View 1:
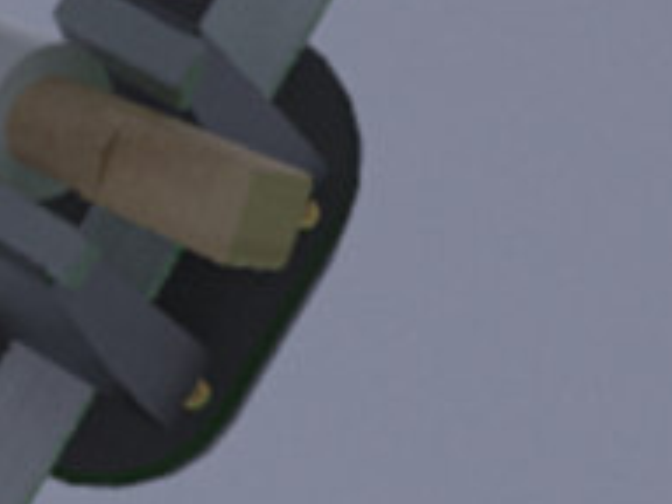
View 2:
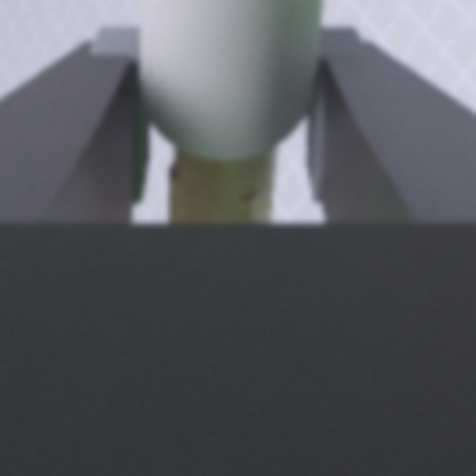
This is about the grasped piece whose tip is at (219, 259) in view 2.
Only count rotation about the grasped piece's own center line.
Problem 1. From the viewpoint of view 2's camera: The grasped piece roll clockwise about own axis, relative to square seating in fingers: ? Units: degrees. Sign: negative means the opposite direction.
19
